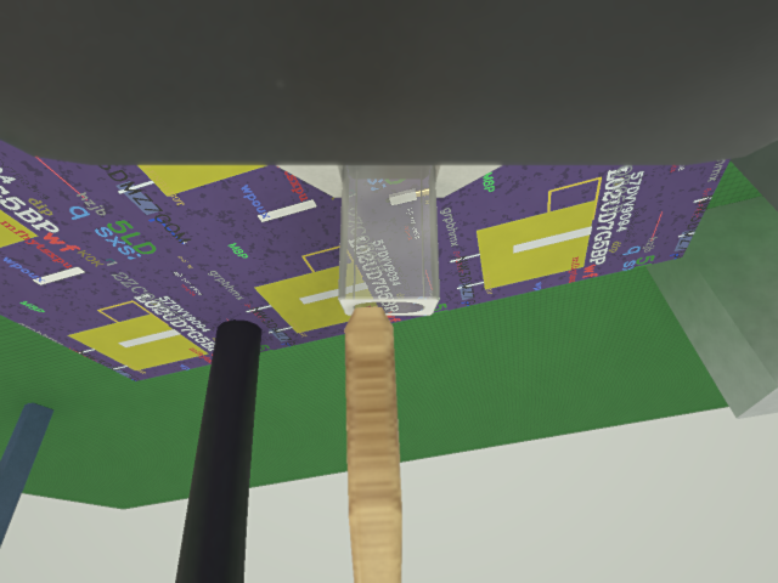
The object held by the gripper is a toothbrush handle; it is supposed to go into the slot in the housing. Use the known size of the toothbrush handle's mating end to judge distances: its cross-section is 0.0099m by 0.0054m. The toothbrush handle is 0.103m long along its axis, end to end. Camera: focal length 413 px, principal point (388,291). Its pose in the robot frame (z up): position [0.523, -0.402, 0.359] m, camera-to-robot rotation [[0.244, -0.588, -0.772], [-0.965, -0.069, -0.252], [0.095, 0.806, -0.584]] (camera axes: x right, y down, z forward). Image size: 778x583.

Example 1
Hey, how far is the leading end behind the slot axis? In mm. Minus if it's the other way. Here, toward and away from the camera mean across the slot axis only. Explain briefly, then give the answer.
Leading end at (368,309), slot at (389,308)
Gap along the axis ≈ 1.3 mm
Pushed straight in, it lands at (368,303)
Its miss has a component of 4.7 px toward the viewer
Scale that way ≈ 1.06 px/mm
Offset = 4.7 / 1.06 = 4.4 mm
Answer: -4.4
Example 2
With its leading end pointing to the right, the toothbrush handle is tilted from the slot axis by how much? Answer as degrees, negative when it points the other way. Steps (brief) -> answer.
Leading end at (368,309)
30 mm back along its center line: (373,463)
If it were straight, that would be at (366,463)
The difference has a component of 7.6 px to the right
At about 5.29 px/mm, that's 7.6 / 5.29 = 1.4 mm
Its rear end leans asin(1.4 / 30) = 3° that way, so its leading end points to the left
Answer: -3
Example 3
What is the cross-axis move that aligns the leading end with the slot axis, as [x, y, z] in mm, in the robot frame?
[-3.0, -5.4, -1.2]
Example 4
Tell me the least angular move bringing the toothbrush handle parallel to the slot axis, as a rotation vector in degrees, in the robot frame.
[-2, -2, -1]
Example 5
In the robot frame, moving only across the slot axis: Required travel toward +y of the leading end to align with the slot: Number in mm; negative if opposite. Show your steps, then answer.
Move to the right ≈ 4.4 mm, along [0.22, -0.97, 0.09]
Move away from the viewer ≈ 4.4 mm, along [-0.90, -0.24, -0.35]
y: 4.4 × -0.97 + 4.4 × -0.24 = -5.3 mm
Answer: -5.3
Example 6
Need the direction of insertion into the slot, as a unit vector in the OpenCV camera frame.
[0.00, -0.97, 0.26]
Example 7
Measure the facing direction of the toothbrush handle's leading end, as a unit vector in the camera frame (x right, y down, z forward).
[-0.05, -0.96, 0.28]
